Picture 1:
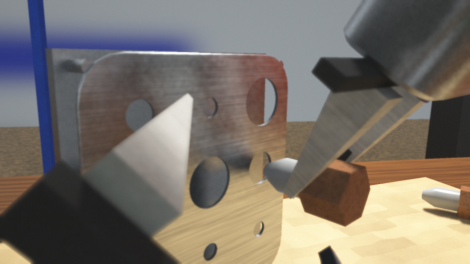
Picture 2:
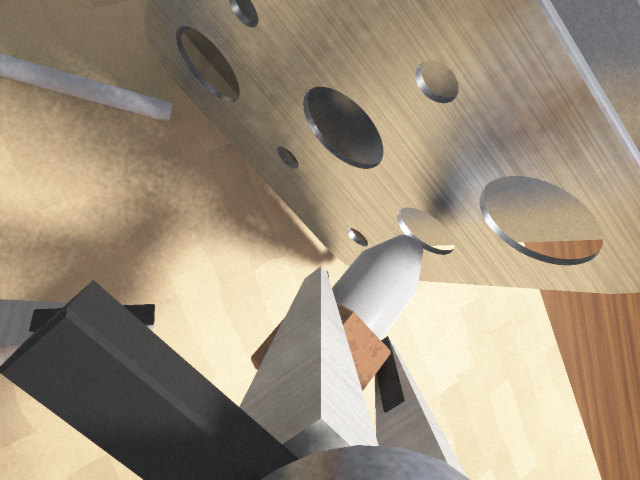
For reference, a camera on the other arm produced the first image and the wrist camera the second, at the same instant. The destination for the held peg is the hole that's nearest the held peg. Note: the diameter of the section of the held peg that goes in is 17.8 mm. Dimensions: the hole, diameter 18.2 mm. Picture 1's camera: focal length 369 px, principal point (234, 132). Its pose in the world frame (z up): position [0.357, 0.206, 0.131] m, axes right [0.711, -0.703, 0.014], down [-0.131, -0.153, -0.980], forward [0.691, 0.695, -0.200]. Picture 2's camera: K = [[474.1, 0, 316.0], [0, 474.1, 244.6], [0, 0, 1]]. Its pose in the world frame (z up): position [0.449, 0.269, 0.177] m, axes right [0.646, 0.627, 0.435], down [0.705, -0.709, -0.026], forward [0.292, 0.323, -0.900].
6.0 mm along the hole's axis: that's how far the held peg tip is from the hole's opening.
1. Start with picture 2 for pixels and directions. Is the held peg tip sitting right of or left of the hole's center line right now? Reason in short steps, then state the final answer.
Tip at (410, 244), hole at (424, 231)
Gap along the axis ≈ 6.0 mm
Pushed straight in, it lands at (422, 229)
Its miss has a component of 2.8 px left
Scale that way ≈ 3.68 px/mm
Offset = 2.8 / 3.68 = 0.8 mm
So: Left
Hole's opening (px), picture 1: (260, 167)
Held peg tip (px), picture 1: (268, 170)
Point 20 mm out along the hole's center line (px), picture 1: (290, 176)
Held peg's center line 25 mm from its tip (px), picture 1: (307, 182)
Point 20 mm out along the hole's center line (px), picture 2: (382, 285)
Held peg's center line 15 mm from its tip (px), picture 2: (378, 285)
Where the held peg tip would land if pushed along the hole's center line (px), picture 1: (259, 167)
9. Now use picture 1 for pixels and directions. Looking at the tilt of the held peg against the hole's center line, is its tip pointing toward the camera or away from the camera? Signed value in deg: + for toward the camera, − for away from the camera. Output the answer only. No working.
0
